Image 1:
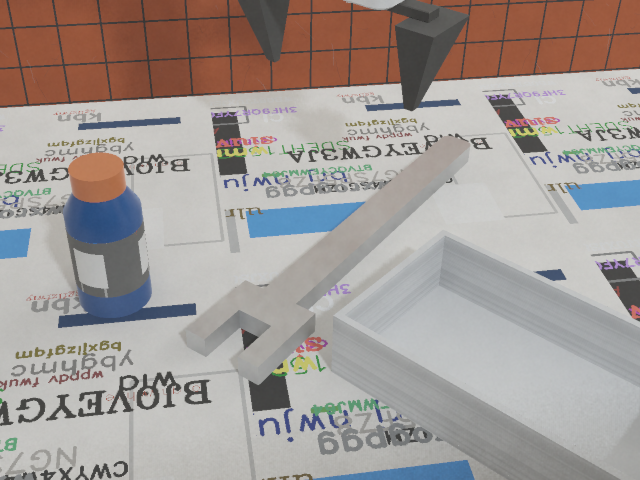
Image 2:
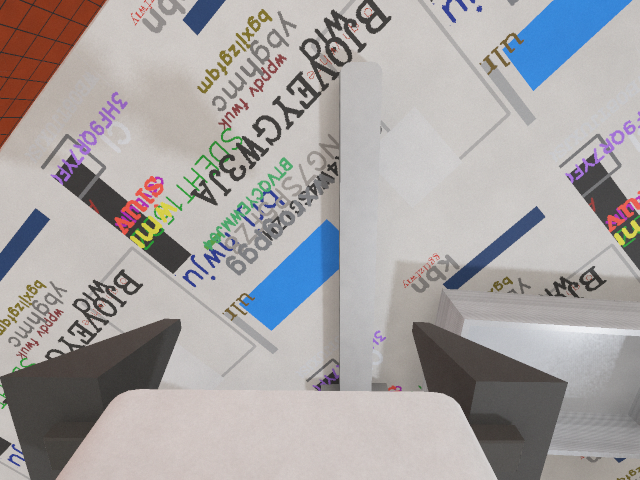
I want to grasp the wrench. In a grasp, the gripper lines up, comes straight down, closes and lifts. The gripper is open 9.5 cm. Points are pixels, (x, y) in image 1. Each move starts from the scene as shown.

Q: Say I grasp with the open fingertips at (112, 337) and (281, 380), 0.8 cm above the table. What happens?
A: A finger catches its edge, and pushes it aside.

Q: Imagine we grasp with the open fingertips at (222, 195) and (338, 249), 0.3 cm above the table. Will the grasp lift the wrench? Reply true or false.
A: false

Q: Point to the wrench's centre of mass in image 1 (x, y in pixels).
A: (347, 244)
